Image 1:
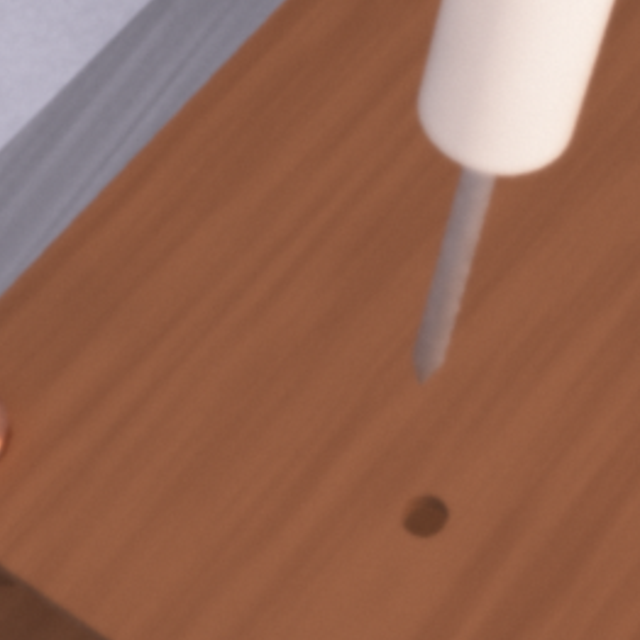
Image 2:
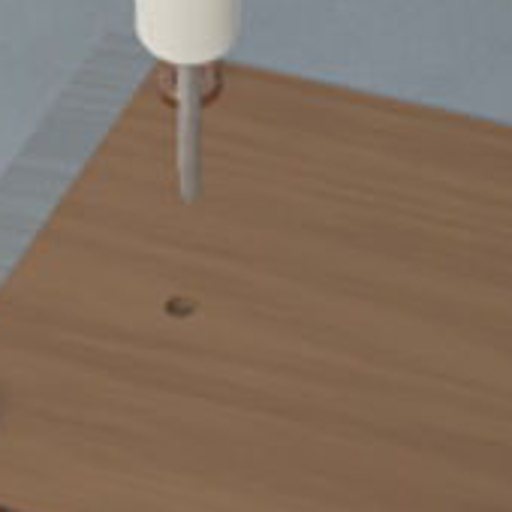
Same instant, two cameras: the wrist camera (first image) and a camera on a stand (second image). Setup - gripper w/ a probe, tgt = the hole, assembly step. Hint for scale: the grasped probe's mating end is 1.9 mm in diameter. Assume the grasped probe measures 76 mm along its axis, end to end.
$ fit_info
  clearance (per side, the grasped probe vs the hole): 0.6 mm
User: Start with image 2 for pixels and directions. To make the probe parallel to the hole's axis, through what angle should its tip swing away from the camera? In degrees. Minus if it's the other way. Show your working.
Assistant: If it were straight, the probe would be seen about 47° from end-on
It's seen about 35° from end-on
Its tail end leans 47 - 35 = 12° toward the camera, so its tip points away from the camera
=> -12

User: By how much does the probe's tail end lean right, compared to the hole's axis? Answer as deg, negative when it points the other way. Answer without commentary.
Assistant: 5
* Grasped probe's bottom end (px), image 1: [420, 383]
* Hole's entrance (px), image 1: [424, 516]
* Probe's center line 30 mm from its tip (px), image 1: [504, 81]
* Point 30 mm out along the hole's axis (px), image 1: [397, 276]
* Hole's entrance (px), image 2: [181, 306]
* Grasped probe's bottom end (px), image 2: [190, 206]
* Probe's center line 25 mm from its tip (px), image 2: [188, 41]
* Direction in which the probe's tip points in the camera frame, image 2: [-0.10, 0.56, 0.82]
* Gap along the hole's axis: 13.2 mm
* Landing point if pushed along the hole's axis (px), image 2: [206, 303]
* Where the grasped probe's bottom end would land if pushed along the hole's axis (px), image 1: [431, 481]

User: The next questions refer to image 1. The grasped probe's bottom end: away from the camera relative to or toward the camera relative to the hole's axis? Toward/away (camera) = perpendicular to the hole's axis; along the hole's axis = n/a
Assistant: Away
